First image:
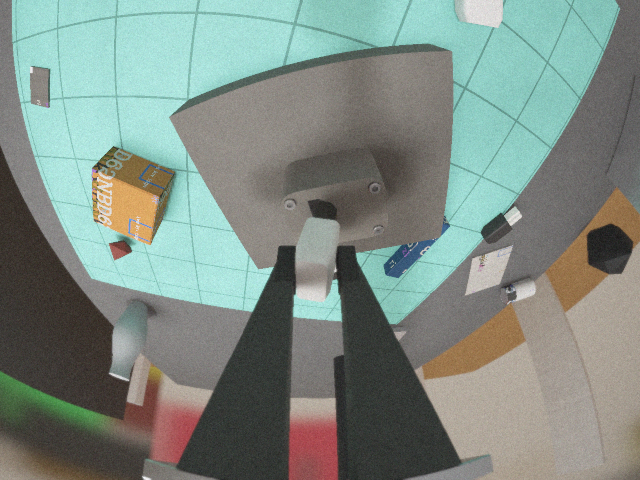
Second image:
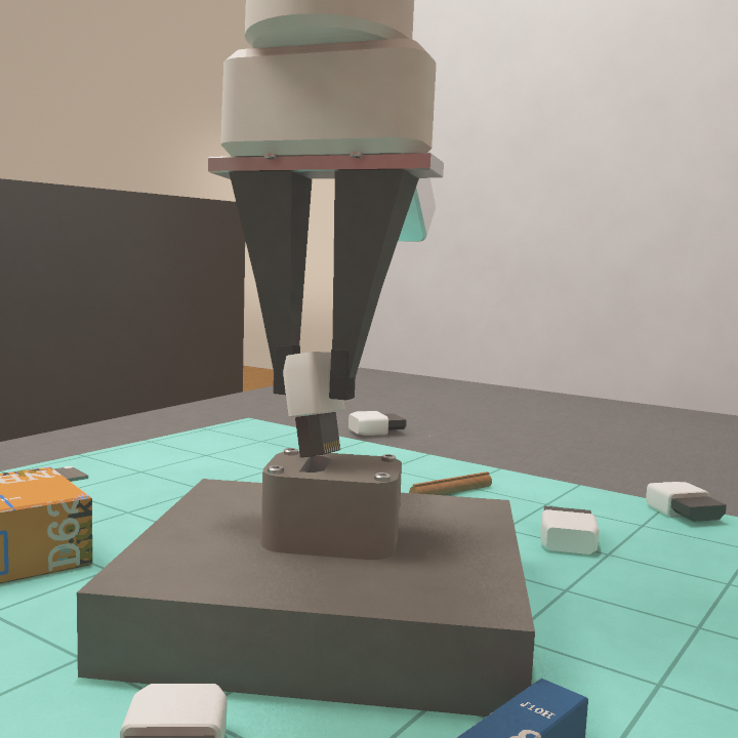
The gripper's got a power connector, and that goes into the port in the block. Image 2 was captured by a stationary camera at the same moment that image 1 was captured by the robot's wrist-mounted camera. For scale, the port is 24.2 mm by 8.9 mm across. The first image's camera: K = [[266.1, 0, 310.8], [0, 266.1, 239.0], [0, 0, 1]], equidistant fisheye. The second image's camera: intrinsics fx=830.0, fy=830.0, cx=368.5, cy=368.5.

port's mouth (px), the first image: (322, 217)
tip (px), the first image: (327, 222)
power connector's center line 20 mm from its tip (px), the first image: (320, 250)
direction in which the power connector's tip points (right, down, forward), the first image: [0.20, -0.63, 0.75]
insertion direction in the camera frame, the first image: [-0.02, -0.73, 0.68]
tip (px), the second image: (322, 453)
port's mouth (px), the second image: (316, 464)
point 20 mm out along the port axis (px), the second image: (317, 412)
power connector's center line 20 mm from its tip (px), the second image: (316, 401)
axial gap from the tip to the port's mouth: 4 mm
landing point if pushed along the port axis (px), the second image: (322, 464)
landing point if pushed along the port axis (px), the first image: (327, 216)
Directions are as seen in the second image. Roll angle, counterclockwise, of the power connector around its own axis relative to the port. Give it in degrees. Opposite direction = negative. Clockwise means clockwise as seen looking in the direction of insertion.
-14
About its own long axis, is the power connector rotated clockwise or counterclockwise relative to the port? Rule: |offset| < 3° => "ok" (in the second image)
clockwise
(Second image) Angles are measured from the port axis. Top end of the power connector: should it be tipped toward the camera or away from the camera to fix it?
toward
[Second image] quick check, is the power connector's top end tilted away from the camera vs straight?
yes
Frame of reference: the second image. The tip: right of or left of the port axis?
right
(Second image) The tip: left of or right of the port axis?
right
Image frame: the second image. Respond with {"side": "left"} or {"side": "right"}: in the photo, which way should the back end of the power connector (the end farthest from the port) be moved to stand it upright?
{"side": "right"}
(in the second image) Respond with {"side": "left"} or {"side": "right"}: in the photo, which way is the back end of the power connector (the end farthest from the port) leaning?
{"side": "left"}
